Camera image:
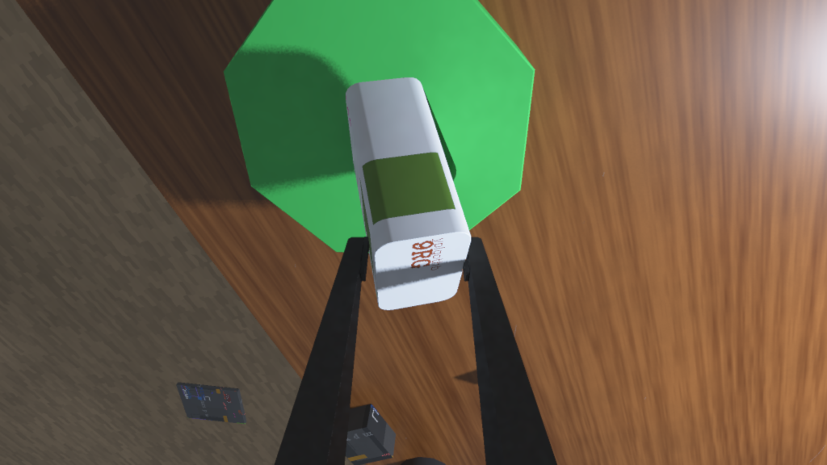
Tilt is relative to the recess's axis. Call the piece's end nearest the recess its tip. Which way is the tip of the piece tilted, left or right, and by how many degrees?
Left, 23 degrees
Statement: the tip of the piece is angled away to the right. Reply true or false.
false
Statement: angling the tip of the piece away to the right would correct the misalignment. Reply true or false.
true
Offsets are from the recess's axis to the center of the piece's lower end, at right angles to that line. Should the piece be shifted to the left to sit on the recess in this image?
No
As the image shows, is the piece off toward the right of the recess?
No
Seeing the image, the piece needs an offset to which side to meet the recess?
The right
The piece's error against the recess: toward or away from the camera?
Toward
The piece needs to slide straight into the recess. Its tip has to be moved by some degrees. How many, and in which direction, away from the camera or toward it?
20 degrees, away from the camera.
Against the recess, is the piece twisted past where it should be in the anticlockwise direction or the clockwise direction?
clockwise
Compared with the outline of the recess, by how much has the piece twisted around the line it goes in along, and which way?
Clockwise, 24°.
